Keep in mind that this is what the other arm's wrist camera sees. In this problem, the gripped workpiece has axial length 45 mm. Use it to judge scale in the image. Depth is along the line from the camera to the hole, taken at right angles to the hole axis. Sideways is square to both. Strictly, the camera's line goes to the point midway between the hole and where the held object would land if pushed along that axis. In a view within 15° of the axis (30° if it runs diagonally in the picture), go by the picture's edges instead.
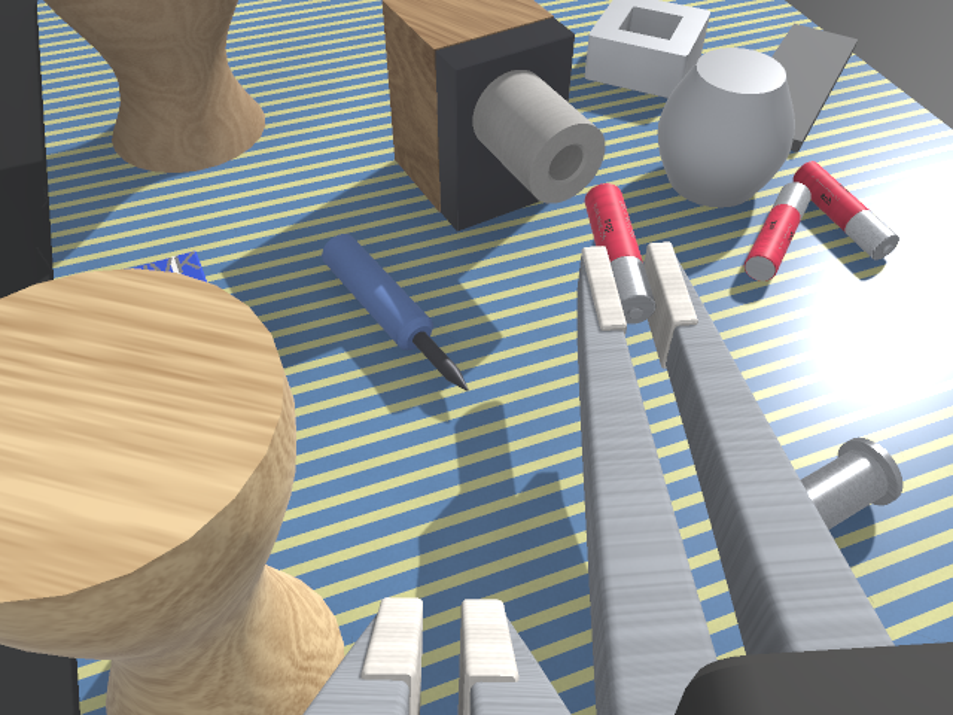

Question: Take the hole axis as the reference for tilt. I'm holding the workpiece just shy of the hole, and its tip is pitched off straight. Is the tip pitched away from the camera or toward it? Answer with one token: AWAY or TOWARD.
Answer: AWAY

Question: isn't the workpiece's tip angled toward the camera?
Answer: no

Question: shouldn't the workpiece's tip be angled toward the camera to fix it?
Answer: yes

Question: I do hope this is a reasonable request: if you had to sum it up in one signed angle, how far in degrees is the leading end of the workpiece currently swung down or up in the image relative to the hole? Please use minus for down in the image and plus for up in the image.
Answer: +19°

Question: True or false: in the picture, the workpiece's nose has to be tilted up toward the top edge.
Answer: False

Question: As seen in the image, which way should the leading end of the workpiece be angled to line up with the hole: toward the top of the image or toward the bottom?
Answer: bottom
